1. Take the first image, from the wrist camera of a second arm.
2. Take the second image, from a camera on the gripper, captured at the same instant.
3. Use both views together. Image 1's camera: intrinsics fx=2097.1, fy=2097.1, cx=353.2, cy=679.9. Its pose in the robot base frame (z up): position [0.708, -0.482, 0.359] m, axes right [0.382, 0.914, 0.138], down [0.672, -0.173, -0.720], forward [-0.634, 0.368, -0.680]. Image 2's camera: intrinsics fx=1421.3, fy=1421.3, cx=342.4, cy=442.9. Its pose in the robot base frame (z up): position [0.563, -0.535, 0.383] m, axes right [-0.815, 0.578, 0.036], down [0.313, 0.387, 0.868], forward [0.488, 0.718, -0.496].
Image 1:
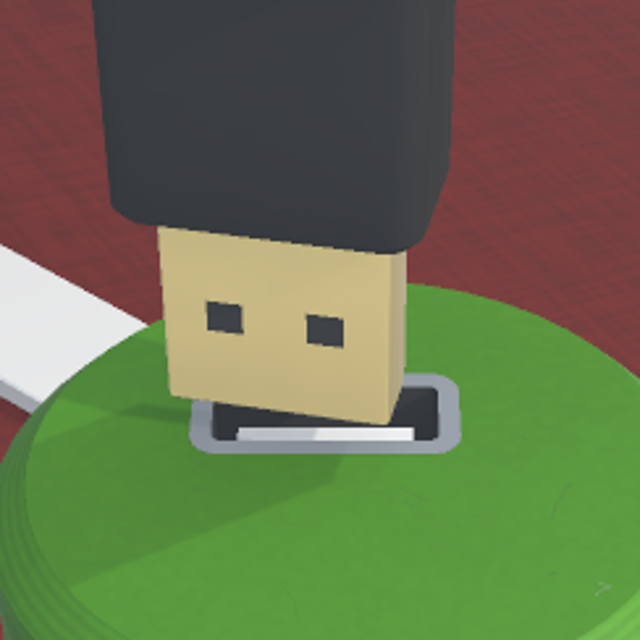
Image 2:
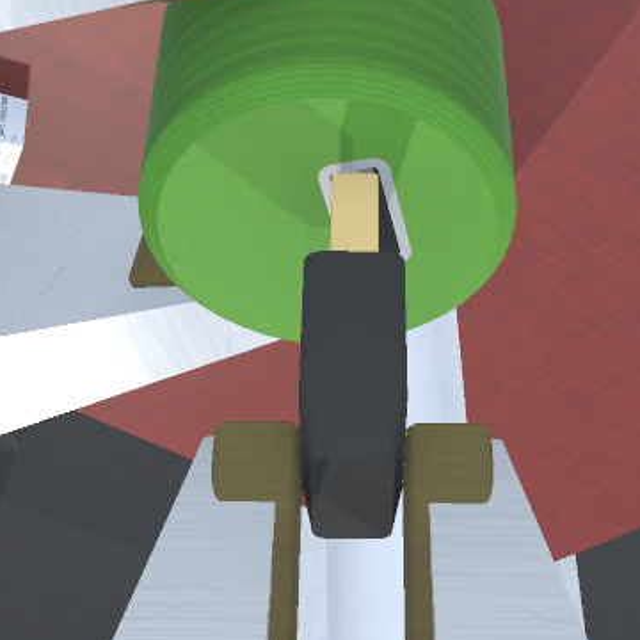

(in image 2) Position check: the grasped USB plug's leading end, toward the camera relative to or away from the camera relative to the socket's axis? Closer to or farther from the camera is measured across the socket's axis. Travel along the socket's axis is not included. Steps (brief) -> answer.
Image 2: tip at [354, 217], socket at [366, 215]
Image 1: tip at [287, 389], socket at [325, 413]
Let g be the gap along the axis, d the offset away from image 2's camera, and s the offset to the right in image 2
s ≈ -1.1 mm
In image 2 it looks 0.2 mm out along the axis: 0.69 g + 0.72 d = 0.2
In image 1 it looks 1.3 mm out along the axis: 0.8 g - 0.14 d + 0.59 s = 1.3
Solving: g = 2.1 mm, d = -1.8 mm
Answer: toward

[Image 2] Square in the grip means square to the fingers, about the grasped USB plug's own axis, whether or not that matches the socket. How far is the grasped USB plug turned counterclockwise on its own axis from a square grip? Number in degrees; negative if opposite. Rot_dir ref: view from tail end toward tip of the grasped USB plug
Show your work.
Across its tip, its midline runs from [332, 217] to [377, 217]
Square in the fingers, that would run from [332, 217] to [377, 217]
So it's rolled about 0°
Answer: 0

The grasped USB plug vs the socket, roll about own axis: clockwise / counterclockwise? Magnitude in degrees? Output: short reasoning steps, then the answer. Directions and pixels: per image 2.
Across its tip, its midline runs from [332, 217] to [377, 217]
Matched to the socket, that would run from [332, 220] to [376, 213]
So it's rolled about 13° clockwise
Answer: clockwise, 13 deg
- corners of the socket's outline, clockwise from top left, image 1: [214, 386], [437, 386], [440, 441], [210, 441]
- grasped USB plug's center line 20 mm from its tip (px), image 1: [278, 44]
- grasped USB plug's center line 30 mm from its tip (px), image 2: [352, 458]
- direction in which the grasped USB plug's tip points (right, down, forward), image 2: [0.01, -0.80, 0.61]
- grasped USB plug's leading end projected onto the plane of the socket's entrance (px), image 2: [354, 202]
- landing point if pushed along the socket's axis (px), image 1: [288, 421]

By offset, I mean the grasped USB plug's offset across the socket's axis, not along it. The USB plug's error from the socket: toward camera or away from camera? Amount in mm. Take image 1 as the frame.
Toward camera, 0.7 mm.

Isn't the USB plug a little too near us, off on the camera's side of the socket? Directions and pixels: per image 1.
Yes
